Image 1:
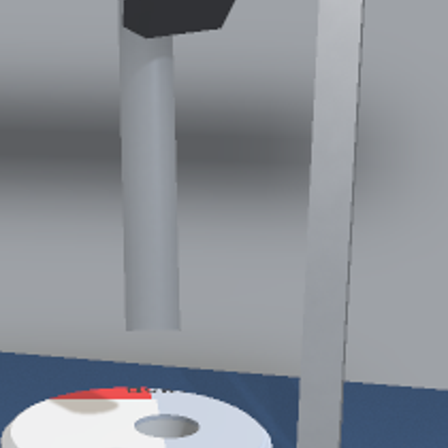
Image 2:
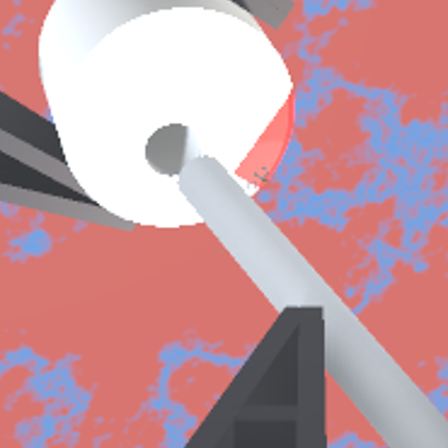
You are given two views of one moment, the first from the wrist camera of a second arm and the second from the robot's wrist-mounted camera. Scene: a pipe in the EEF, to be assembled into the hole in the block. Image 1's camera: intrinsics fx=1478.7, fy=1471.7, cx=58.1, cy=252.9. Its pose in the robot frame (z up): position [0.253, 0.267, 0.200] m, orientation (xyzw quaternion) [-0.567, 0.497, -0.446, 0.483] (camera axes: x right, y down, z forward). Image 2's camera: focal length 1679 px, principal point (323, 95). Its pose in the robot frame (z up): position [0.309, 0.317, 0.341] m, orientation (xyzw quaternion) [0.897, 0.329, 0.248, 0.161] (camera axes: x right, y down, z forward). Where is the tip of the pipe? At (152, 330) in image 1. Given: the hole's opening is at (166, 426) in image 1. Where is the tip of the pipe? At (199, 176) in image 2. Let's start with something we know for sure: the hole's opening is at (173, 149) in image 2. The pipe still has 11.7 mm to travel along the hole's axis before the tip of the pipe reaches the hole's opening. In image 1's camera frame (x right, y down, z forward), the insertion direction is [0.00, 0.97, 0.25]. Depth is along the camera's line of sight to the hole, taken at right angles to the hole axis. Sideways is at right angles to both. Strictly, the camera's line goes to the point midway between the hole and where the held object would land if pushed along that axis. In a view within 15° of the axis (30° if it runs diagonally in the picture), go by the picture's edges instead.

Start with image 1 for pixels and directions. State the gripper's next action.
Tilt the pipe's rear end 2° right and 17° towards the camera, pivoting on its leading end. Move the pipe 1.8 mm right. Then guide it straight in.
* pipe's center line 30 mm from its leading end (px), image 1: (146, 69)
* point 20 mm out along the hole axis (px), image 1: (170, 260)
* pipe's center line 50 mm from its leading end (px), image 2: (414, 428)
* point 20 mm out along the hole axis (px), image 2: (204, 217)
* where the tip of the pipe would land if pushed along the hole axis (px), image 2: (181, 139)
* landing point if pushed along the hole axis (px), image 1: (151, 425)
